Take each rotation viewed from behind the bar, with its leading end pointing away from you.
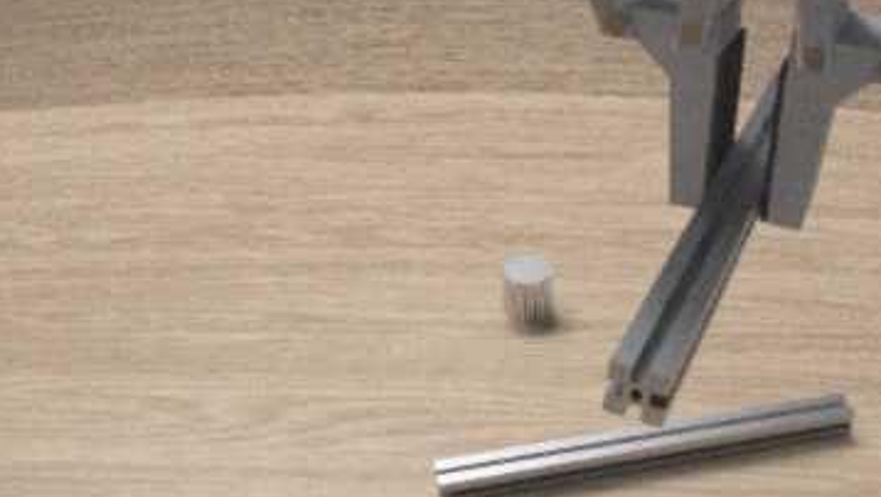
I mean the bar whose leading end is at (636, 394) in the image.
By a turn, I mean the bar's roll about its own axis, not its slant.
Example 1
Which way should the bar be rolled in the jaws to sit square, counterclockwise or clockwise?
clockwise
